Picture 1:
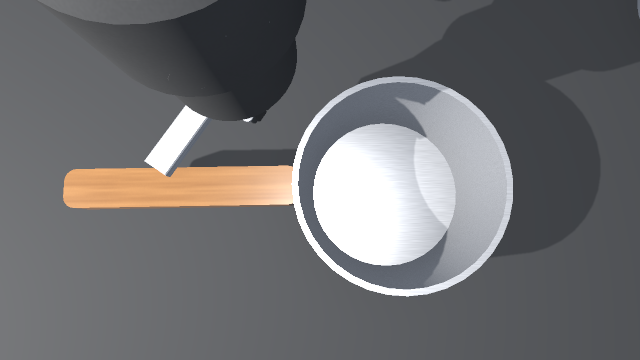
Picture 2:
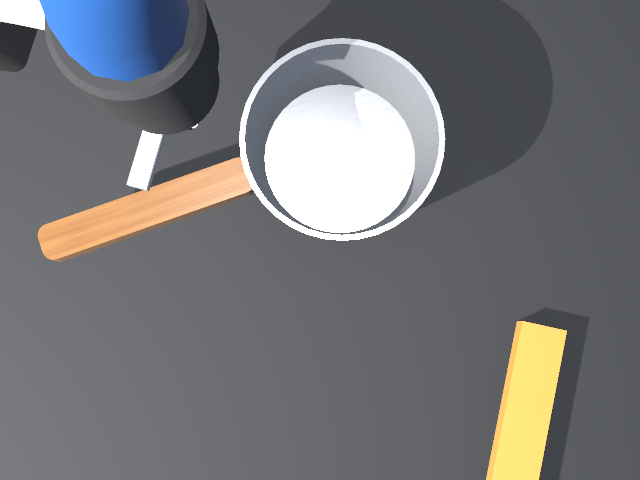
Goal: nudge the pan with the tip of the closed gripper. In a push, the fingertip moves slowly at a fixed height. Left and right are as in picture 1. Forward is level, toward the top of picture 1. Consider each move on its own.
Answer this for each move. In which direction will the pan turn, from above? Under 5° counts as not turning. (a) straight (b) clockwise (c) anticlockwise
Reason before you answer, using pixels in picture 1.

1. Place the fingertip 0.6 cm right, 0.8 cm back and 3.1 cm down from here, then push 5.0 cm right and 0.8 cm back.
Center of mass: (376, 189)
Path: (270, 129) to (345, 140)
Looking along the push, its line passes 2.9 cm left of the center of mass.
Pushing on the left turns it clockwise.
Answer: b

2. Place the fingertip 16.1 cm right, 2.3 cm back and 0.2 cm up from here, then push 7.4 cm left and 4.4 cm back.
Center of mass: (376, 189)
Path: (533, 140) to (407, 218)
Looking along the push, its line passes 2.3 cm left of the center of mass.
Pushing on the left turns it clockwise.
Answer: b
